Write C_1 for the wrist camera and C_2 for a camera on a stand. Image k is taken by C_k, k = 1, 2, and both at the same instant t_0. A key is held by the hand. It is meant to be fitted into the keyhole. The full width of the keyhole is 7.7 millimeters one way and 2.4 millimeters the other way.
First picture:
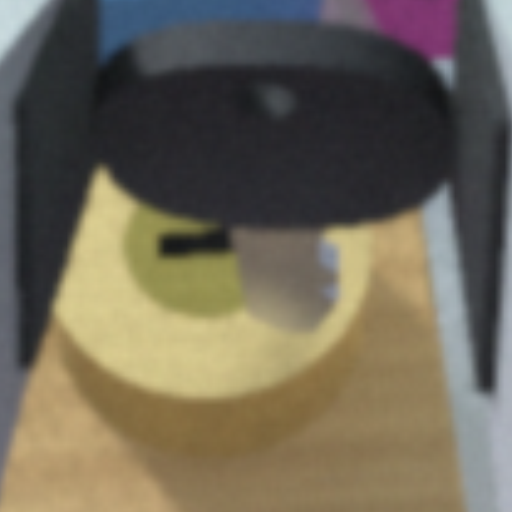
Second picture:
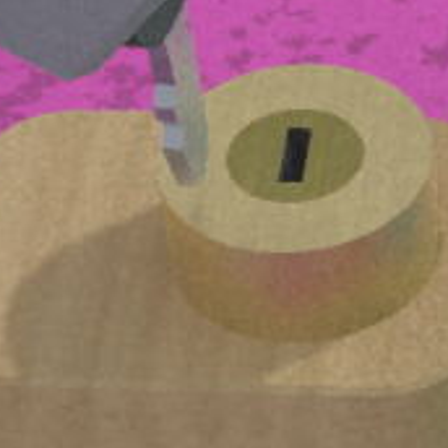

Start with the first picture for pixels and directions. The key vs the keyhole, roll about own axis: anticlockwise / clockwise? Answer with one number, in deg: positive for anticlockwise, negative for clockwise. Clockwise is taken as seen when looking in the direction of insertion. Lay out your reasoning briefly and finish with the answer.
Across its tip, its midline runs from [284, 320] to [313, 321]
Matched to the keyhole, that would run from [284, 322] to [313, 319]
So it's rolled about 7° clockwise
Answer: -7
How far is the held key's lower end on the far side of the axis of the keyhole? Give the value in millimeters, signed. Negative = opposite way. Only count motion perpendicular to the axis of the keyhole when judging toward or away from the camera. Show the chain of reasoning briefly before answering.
The first picture: tip at [299, 320], keyhole at [205, 243]
The second picture: tip at [192, 179], keyhole at [295, 155]
Let g be the gap along the axis, d the offset away from the first picture's camera, and s the offset to the right in the first picture
s ≈ 7.3 mm
In the first picture it looks -6.3 mm out along the axis: 0.48 g + 0.88 d - 0.04 s = -6.3
In the second picture it looks -1.2 mm out along the axis: 0.74 g - 0.18 d - 0.65 s = -1.2
Solving: g = 2.8 mm, d = -8.3 mm
Answer: -8.3
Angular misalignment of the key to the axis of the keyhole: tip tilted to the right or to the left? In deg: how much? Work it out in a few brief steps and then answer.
Tip at [299, 320]
30 mm back along its center line: [272, 136]
If it were straight, that would be at [305, 112]
The difference has a component of 33.5 px to the left
At about 15.6 px/mm, that's 33.5 / 15.6 = 2.1 mm
Its top leans asin(2.1 / 30) = 4° that way, so its tip points to the right
Answer: Right, 4 degrees
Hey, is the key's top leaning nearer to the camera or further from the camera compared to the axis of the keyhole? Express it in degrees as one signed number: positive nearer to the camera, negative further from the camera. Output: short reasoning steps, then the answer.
If it were straight, the key would be seen about 26° from end-on
It's seen about 23° from end-on
Its top leans 26 - 23 = 3° nearer to the camera, so its tip points further from the camera
Answer: 3
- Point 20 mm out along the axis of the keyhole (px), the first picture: [198, 110]
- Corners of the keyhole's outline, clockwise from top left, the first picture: [157, 233], [251, 226], [254, 253], [158, 259]
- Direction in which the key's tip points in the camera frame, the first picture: [0.14, 0.50, 0.85]
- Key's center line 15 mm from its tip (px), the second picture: [169, 52]
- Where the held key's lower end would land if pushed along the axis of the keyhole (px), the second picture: [195, 201]
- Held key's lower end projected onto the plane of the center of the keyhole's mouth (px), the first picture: [298, 336]
